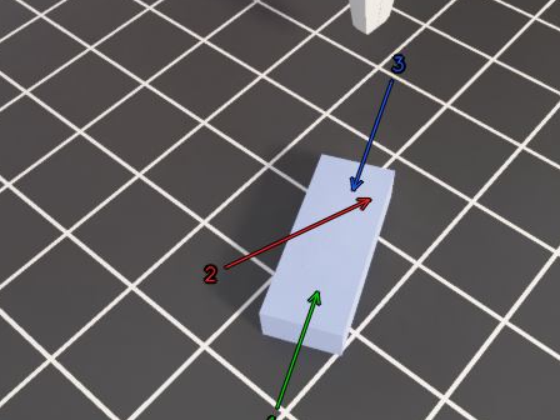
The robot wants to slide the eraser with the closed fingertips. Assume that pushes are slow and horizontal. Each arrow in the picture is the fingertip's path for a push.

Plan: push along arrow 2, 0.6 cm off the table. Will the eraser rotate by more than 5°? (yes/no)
yes
